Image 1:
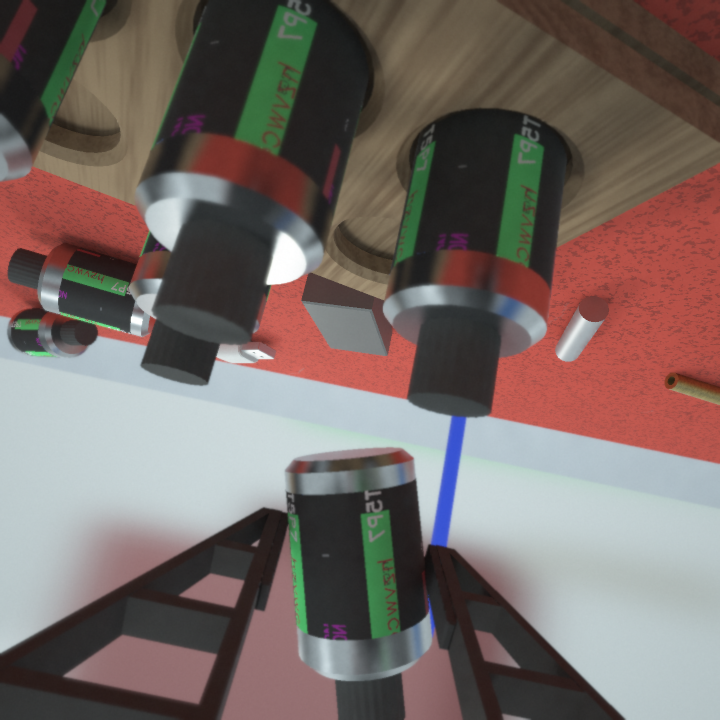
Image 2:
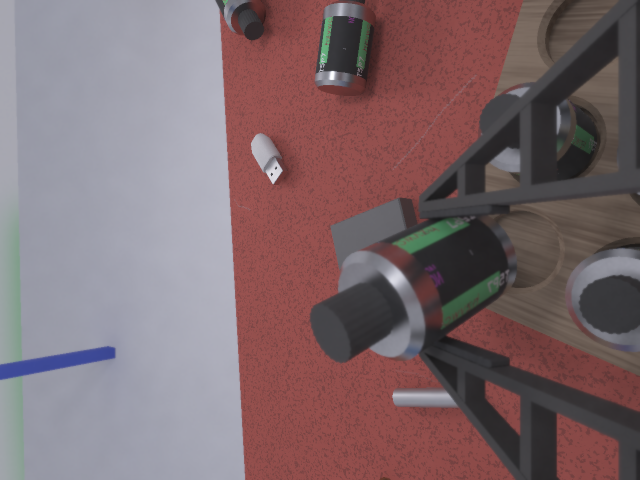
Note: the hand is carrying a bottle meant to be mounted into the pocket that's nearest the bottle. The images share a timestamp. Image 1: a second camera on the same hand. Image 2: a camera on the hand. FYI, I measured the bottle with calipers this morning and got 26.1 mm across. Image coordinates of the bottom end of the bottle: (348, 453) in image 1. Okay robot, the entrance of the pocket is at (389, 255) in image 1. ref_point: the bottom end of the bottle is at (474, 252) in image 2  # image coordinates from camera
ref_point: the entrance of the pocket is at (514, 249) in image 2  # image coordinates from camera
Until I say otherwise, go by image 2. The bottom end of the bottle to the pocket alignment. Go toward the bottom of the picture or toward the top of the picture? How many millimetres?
0 mm
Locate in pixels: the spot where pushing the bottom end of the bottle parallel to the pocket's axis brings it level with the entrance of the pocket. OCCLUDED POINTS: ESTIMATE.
(535, 249)
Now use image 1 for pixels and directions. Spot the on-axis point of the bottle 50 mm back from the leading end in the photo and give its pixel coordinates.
(371, 714)
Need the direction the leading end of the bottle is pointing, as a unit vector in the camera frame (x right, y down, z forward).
[-0.09, -0.99, 0.09]
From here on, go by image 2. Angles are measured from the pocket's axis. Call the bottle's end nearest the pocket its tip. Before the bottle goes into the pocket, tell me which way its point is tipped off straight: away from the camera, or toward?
Toward
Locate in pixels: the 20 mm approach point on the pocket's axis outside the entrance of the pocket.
(492, 250)
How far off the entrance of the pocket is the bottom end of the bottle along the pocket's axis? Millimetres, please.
49 mm
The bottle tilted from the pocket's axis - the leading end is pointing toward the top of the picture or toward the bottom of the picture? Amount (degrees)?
up, 17°
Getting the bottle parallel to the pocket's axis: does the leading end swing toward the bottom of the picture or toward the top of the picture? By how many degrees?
down, 17°
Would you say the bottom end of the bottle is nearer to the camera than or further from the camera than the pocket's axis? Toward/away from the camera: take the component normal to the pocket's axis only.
nearer
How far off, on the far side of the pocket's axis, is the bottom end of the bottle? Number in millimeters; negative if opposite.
-7
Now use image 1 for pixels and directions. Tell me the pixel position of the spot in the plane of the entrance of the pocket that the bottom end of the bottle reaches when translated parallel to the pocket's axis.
(393, 241)
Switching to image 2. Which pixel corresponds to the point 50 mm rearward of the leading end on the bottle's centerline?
(331, 332)
